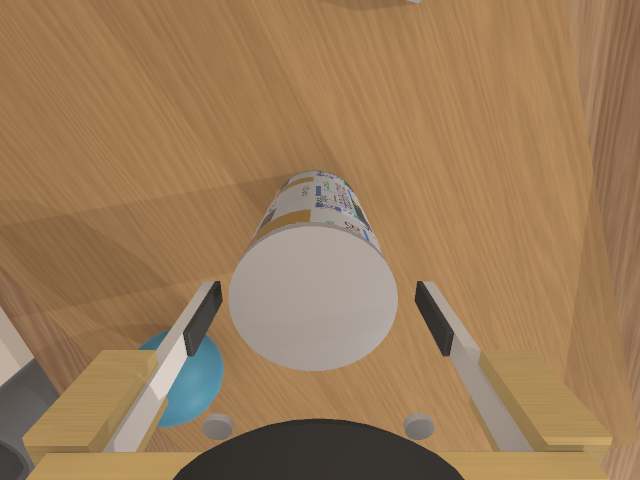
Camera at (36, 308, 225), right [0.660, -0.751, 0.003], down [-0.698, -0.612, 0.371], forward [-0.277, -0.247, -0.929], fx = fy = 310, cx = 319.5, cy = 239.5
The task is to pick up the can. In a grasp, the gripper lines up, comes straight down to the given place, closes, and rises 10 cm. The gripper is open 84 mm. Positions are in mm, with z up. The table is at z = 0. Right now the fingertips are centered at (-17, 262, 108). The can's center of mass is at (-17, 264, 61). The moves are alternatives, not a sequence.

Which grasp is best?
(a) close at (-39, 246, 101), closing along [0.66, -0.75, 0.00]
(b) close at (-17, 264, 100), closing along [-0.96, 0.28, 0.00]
(b)
